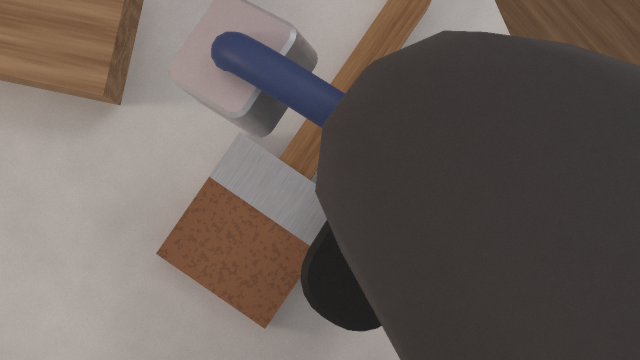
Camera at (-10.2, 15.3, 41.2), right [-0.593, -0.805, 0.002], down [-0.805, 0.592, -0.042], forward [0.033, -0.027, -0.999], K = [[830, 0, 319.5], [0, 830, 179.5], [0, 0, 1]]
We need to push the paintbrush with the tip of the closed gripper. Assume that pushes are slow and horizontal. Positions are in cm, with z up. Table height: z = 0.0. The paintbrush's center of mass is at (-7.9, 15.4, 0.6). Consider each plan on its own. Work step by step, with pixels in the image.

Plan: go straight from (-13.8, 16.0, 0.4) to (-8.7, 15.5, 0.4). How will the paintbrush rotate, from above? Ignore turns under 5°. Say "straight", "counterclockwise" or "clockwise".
Center of mass: (289, 177)
Path: (349, 281) to (297, 191)
The line of the push goes through the center of mass.
That leaves almost no lever to turn it.
Answer: straight

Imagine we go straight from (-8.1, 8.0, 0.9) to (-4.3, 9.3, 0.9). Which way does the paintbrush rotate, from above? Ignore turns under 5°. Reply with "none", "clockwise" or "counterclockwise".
Center of mass: (289, 177)
Path: (413, 90) to (344, 44)
Looking along the push, its line passes 6.9 cm right of the center of mass.
Pushing on the right turns it counterclockwise.
Answer: counterclockwise

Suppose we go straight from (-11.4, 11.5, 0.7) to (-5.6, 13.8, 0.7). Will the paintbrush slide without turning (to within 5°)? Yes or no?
Center of mass: (289, 177)
Path: (396, 188) to (287, 120)
Looking along the push, its line passes 2.3 cm right of the center of mass.
Pushing on the right turns it counterclockwise.
Answer: No

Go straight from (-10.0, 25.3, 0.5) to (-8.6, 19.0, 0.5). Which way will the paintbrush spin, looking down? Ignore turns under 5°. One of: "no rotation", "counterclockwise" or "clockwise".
Center of mass: (289, 177)
Path: (150, 332) to (238, 232)
The line of the push goes through the center of mass.
That leaves almost no lever to turn it.
Answer: no rotation

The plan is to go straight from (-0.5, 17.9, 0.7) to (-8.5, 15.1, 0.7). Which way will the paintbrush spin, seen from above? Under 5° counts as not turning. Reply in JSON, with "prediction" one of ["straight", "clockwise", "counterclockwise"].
Center of mass: (289, 177)
Path: (157, 86) to (300, 184)
The line of the push goes through the center of mass.
That leaves almost no lever to turn it.
Answer: {"prediction": "straight"}
